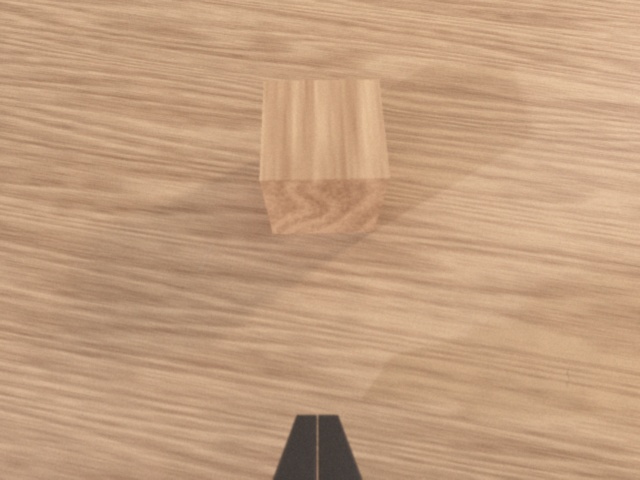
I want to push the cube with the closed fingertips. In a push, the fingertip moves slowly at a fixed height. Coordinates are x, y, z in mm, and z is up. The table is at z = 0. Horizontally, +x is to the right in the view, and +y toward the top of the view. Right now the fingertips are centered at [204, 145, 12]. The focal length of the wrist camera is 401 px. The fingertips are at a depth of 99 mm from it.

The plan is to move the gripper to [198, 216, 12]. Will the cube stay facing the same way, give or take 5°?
No

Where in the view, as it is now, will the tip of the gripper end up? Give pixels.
[298, 180]

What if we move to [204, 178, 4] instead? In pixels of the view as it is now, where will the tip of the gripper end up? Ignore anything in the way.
[317, 305]
